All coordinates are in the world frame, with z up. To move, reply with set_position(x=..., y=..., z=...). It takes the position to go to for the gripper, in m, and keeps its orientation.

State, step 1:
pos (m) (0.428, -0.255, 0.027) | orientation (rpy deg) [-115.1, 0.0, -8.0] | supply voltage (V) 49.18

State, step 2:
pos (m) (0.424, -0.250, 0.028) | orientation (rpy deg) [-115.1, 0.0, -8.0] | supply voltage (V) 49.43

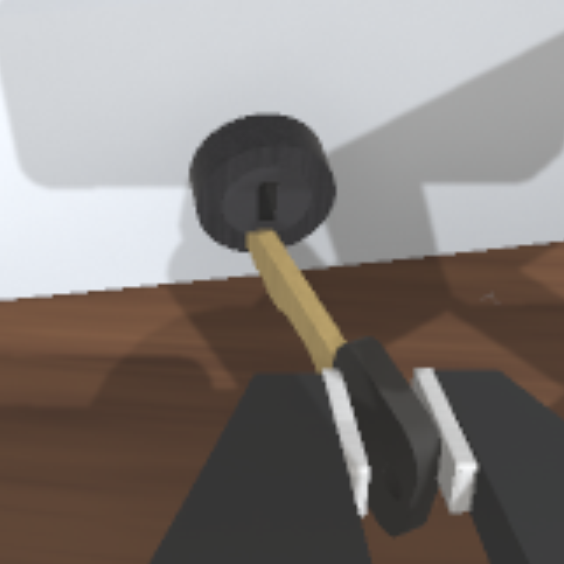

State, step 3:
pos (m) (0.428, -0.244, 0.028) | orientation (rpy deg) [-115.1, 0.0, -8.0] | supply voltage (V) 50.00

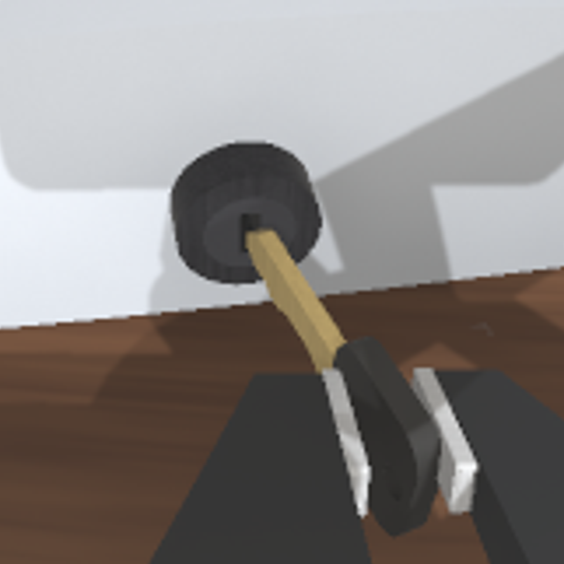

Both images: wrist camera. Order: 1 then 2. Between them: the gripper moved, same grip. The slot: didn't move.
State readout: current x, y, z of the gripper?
(0.428, -0.244, 0.028)
